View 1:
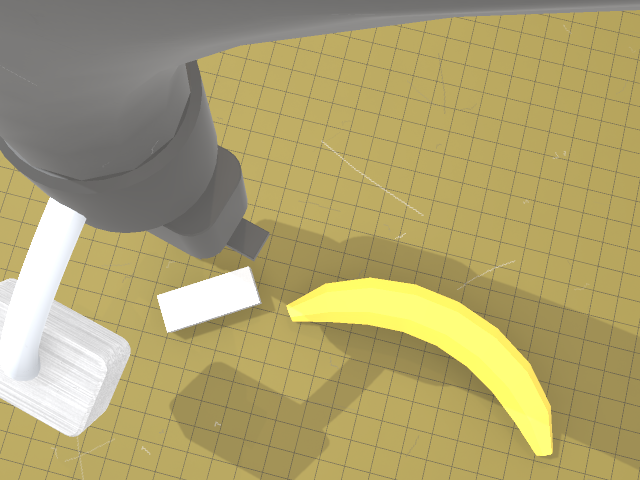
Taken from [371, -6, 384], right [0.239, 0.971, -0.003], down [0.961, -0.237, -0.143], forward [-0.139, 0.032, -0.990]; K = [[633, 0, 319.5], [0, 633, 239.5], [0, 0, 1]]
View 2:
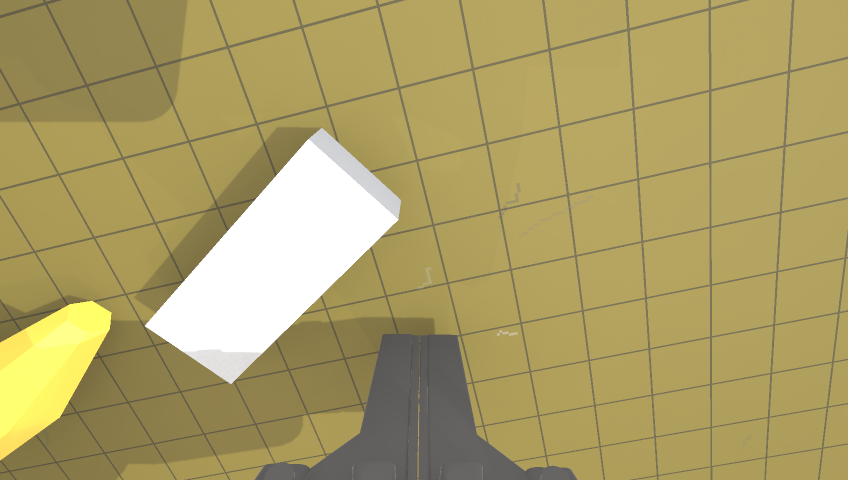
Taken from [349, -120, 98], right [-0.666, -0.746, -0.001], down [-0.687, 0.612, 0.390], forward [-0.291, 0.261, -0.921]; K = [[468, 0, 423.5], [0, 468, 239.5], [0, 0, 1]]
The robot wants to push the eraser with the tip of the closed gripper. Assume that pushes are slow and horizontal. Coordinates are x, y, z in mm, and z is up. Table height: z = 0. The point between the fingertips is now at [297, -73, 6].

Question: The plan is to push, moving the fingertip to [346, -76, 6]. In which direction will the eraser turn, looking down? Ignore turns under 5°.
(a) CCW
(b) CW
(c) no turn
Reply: a

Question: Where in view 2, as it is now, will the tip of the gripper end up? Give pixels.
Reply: [269, 206]
